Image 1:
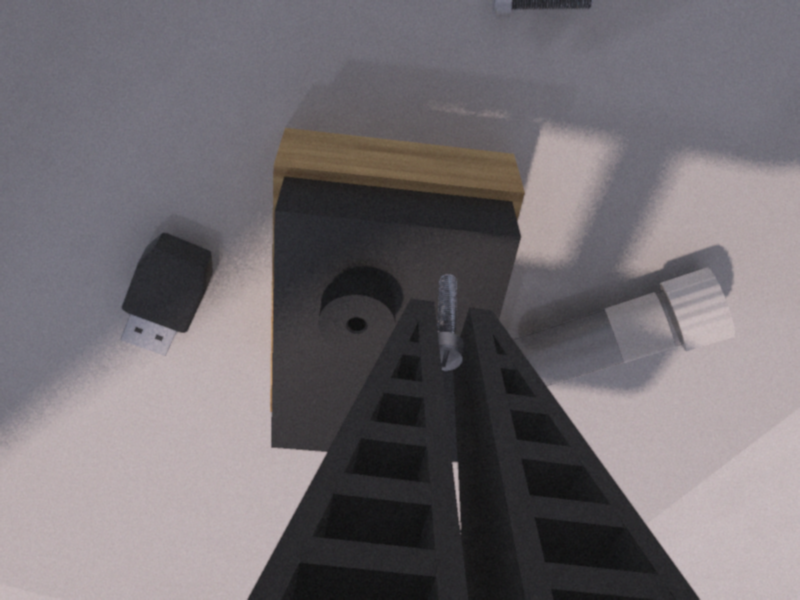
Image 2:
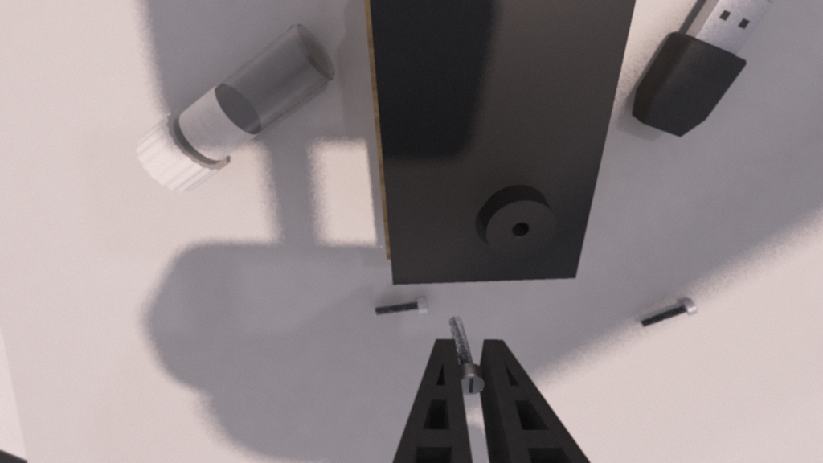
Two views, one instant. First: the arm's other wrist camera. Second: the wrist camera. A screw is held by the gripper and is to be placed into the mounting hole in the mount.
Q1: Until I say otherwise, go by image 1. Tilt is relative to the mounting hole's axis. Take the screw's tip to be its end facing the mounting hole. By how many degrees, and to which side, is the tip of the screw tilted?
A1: 4° to the right
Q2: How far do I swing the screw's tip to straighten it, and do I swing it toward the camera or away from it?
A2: 4°, away from the camera
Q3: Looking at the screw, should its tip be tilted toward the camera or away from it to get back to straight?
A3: away
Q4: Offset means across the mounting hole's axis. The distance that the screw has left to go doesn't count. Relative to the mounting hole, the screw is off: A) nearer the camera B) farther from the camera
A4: A
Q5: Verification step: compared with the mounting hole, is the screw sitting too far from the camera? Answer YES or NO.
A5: NO
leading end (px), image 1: (448, 280)
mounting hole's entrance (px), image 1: (356, 325)
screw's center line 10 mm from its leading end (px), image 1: (446, 320)
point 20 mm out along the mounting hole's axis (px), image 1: (351, 400)
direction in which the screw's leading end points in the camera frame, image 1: [0.08, -0.66, 0.74]
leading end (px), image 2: (455, 320)
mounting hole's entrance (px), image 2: (521, 230)
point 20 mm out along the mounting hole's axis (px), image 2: (545, 293)
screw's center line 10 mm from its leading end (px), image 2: (463, 353)
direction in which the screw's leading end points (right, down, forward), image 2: [-0.07, -0.49, 0.87]
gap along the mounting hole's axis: 0.78 cm
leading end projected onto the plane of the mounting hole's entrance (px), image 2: (452, 297)
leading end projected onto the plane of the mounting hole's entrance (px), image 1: (445, 254)
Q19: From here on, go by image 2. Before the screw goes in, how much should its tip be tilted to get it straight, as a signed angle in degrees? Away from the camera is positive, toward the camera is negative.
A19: -4°
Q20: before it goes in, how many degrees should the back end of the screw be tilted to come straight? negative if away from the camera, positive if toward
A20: -4°
